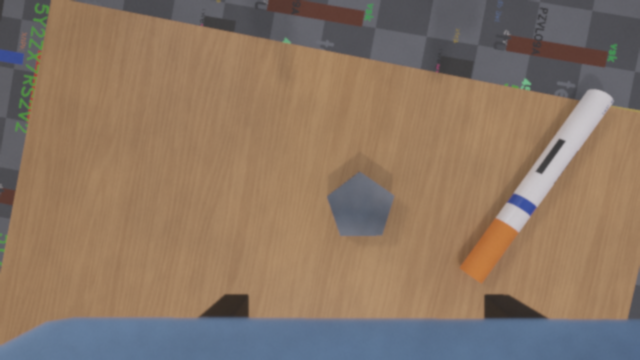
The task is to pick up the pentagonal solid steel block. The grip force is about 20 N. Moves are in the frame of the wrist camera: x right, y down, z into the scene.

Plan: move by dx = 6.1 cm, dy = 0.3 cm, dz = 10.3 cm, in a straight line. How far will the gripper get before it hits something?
All the way

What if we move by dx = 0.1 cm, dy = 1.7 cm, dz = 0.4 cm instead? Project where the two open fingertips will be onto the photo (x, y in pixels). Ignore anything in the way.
[252, 357] and [481, 358]

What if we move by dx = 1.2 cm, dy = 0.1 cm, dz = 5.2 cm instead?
[291, 280] and [464, 280]

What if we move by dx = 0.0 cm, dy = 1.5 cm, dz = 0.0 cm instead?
[249, 355] and [483, 357]

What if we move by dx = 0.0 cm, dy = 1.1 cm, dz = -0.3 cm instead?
[247, 349] and [487, 351]
